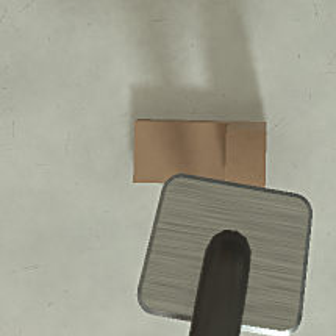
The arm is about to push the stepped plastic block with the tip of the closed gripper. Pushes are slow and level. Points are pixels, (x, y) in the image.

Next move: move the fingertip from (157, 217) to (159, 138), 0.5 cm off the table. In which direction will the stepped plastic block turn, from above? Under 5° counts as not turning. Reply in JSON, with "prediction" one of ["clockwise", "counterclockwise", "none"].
{"prediction": "clockwise"}
